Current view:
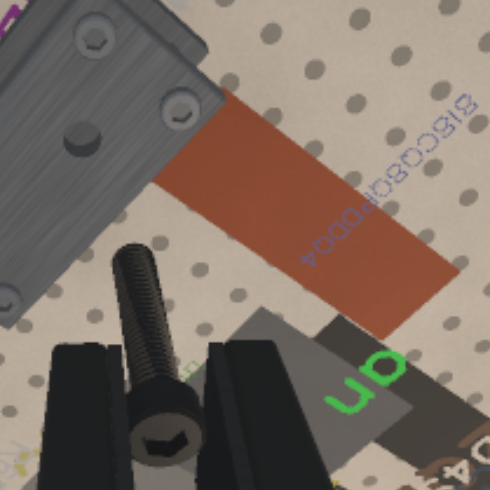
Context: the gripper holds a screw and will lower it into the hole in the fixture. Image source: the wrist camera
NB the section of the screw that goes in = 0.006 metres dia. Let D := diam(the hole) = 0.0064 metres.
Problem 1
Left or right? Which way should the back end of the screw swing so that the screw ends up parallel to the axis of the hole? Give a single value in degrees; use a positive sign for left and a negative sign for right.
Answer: 1
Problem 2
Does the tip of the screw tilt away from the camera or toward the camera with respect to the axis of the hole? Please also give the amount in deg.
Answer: toward, 1°
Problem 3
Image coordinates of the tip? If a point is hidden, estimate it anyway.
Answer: (133, 260)
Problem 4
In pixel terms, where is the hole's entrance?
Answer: (82, 139)
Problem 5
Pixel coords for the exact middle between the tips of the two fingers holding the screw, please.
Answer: (160, 415)
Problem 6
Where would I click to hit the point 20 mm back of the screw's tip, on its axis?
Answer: (149, 351)
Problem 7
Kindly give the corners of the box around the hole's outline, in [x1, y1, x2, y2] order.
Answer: [62, 120, 101, 157]
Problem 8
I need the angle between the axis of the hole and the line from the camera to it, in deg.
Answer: 25°
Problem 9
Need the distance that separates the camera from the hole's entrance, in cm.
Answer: 17.4 cm
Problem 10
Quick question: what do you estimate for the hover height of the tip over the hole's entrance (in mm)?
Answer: 40.3 mm
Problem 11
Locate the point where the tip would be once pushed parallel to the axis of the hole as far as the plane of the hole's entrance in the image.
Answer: (114, 130)
